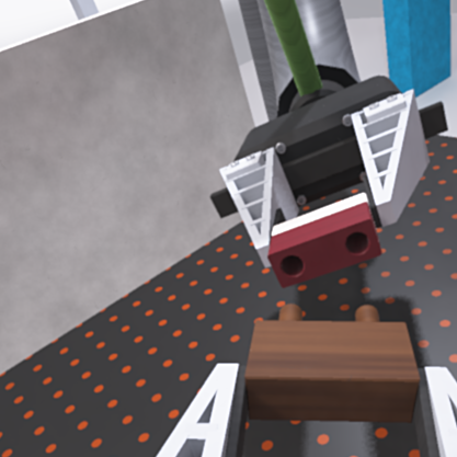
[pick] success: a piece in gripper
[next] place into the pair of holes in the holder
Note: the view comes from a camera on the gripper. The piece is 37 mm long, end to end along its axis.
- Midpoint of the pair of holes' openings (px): (324, 255)
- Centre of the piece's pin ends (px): (328, 313)
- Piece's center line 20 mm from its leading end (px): (329, 355)
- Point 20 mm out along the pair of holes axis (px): (324, 286)
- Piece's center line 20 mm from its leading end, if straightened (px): (329, 355)
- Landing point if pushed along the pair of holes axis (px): (327, 278)
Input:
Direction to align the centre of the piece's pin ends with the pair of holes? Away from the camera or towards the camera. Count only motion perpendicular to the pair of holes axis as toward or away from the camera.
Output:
Towards
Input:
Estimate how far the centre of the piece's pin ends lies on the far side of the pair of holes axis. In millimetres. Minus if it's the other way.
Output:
8.1
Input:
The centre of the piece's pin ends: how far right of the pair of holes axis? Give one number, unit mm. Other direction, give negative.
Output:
1.0
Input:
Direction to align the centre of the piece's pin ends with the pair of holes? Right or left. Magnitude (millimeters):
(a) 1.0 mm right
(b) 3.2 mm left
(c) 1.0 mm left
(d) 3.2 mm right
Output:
c
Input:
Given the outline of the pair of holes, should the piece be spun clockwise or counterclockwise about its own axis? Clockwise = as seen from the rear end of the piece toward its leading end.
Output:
Counterclockwise
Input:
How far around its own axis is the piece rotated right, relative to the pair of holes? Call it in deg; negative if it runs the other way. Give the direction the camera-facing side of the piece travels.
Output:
21
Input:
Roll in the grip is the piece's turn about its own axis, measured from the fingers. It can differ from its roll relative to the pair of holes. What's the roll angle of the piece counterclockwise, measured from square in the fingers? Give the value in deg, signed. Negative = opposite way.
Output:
0
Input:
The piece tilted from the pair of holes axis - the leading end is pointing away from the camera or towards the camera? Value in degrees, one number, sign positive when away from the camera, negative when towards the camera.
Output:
0
